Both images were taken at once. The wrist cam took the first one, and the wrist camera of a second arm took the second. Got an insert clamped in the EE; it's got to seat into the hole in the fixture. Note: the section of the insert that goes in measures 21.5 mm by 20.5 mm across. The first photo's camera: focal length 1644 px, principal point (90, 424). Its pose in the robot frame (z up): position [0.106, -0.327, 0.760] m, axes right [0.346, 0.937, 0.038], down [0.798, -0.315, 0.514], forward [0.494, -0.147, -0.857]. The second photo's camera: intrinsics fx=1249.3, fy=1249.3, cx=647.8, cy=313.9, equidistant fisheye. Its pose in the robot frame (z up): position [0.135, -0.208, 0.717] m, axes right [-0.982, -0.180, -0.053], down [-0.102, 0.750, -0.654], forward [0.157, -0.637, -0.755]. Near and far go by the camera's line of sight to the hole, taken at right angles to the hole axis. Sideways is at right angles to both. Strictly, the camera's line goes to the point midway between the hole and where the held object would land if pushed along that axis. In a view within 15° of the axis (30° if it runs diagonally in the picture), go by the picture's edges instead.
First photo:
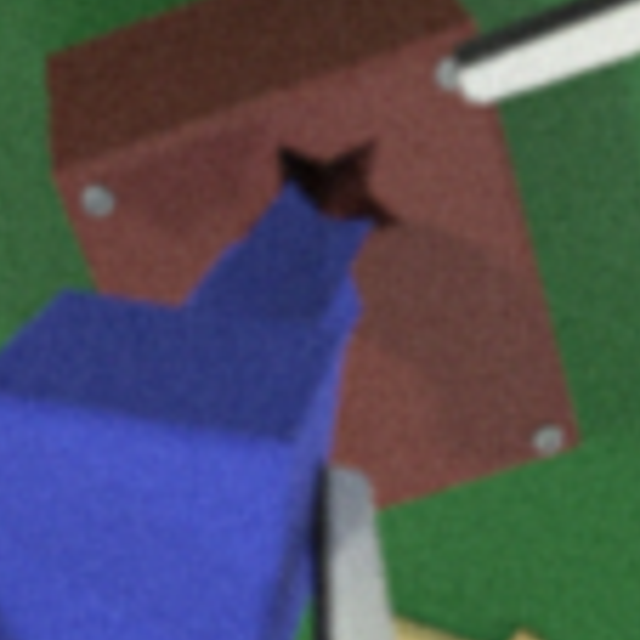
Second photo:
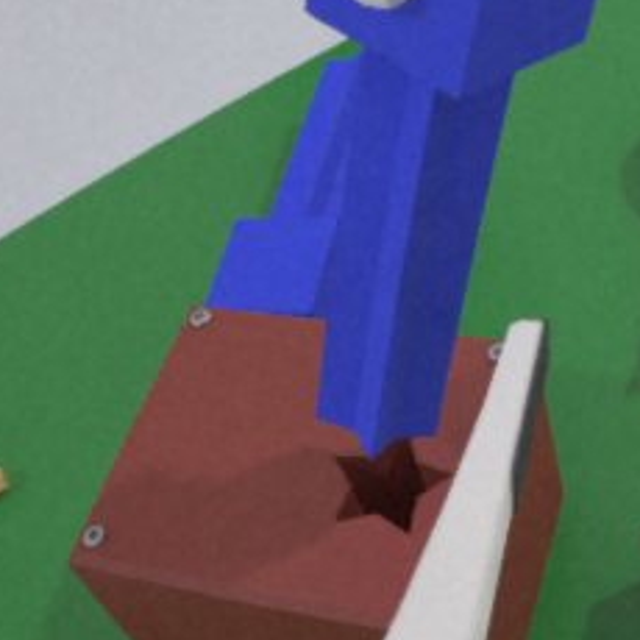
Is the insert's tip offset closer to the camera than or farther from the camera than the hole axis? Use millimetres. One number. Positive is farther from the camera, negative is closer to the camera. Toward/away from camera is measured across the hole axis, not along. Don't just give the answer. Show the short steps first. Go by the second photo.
The second photo: tip at (377, 414), hole at (386, 480)
The first photo: tip at (304, 256), hole at (324, 205)
Let g be the gap along the axis, d the offset away from the second photo's camera, and s the offset to the right in the second photo
s ≈ 2.7 mm
In the second photo it looks 11.6 mm out along the axis: 0.59 g + 0.81 d - 0.01 s = 11.6
In the first photo it looks -5.4 mm across the axis (right is positive): -0.86 d - 0.52 s = -5.4
Solving: g = 13.3 mm, d = 4.6 mm
=> +4.6
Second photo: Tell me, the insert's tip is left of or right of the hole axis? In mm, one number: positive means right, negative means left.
+2.7
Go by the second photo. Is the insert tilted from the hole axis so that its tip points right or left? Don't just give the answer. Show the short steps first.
Tip at (377, 414)
50 mm back along its center line: (416, 183)
If it were straight, that would be at (306, 214)
The difference has a component of 115.5 px right
At about 6.58 px/mm, that's 115.5 / 6.58 = 17.6 mm
Its back end leans asin(17.6 / 50) = 21° that way, so its tip points left
=> left
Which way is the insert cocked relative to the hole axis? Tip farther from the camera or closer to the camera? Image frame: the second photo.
closer
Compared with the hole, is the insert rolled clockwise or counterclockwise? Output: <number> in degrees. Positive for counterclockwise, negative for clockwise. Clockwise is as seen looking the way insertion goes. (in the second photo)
-23
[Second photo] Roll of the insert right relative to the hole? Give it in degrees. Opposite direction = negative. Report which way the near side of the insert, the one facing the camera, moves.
-23
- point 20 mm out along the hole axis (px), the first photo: (346, 261)
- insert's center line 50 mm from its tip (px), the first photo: (239, 361)
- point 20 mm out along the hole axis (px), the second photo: (361, 416)
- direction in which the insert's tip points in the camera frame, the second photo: [-0.26, 0.76, 0.60]
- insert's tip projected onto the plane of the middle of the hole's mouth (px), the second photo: (393, 457)
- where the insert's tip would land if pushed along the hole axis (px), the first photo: (291, 219)
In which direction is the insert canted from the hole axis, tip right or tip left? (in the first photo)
right
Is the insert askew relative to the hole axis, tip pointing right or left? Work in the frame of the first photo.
right
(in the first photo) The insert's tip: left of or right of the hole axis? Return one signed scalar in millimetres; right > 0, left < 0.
-5.4
